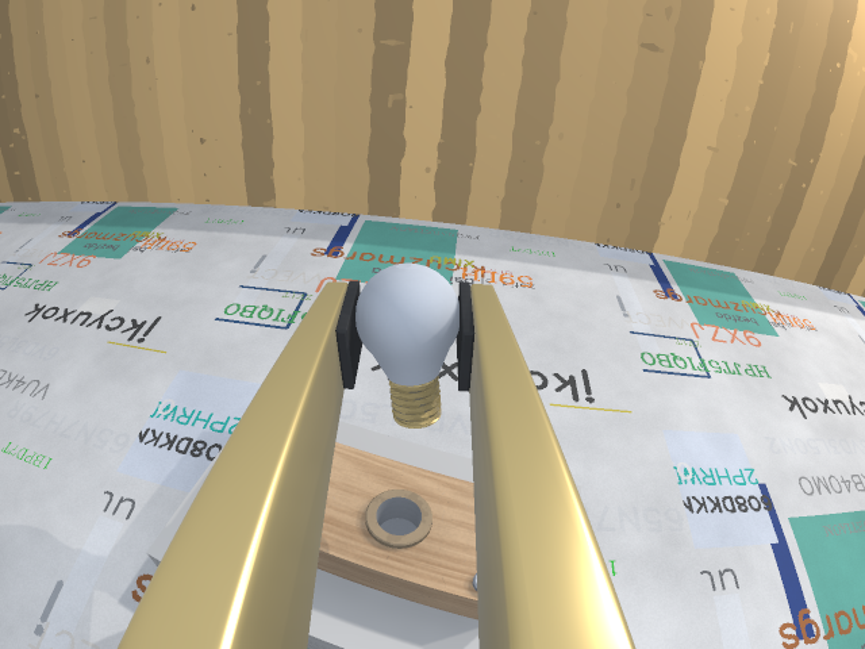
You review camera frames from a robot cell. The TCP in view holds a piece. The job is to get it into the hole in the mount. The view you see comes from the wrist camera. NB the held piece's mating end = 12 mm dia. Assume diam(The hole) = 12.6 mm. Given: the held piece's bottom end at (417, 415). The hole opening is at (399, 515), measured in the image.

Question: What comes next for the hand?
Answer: Tilt the piece's back end 8.3° right and 13.3° toward the camera, pivoting on its lower end. Move the piece 3 mm left and 10 mm toward the camera. Then guide it straight in.
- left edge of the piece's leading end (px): (393, 416)
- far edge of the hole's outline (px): (400, 497)
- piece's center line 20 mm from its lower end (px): (410, 340)
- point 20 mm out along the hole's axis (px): (401, 474)
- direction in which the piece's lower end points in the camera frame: [0.06, 0.92, 0.40]
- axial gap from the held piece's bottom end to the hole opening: 31 mm
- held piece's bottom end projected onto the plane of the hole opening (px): (411, 487)
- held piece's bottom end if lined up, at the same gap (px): (402, 446)
